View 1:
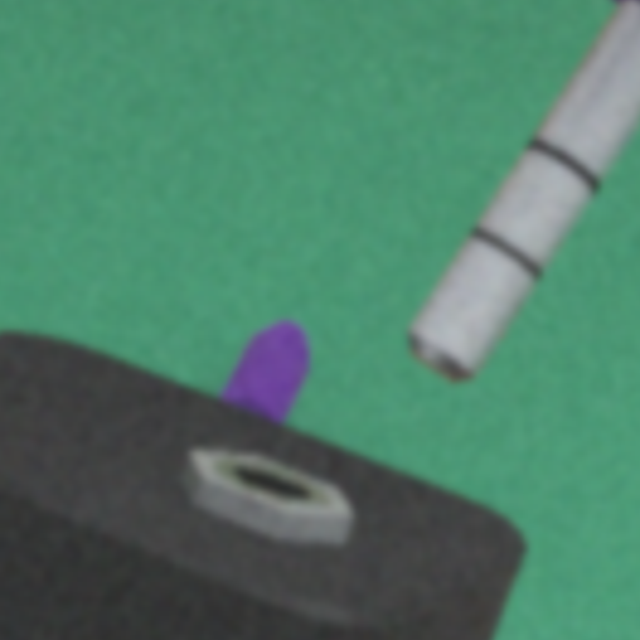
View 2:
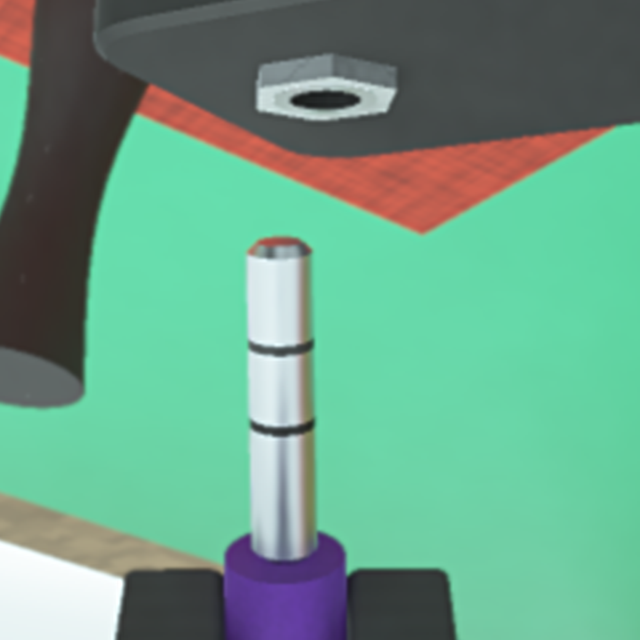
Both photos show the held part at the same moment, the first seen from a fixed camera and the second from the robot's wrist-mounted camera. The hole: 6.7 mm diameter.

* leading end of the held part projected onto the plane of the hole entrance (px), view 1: (383, 508)
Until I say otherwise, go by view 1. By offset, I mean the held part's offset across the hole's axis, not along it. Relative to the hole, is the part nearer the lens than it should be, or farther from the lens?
Farther
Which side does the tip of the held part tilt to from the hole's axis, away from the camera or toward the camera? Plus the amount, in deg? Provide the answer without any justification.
toward, 19 degrees
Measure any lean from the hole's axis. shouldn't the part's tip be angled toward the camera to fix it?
no
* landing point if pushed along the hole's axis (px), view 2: (279, 125)
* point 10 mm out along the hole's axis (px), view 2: (326, 208)
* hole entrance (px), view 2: (325, 100)
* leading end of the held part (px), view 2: (279, 241)
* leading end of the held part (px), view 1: (433, 366)
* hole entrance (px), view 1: (271, 483)
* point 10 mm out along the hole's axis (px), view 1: (313, 356)
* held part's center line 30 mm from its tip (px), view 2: (285, 553)
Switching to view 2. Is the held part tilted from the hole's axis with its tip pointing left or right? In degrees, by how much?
left, 1 degree
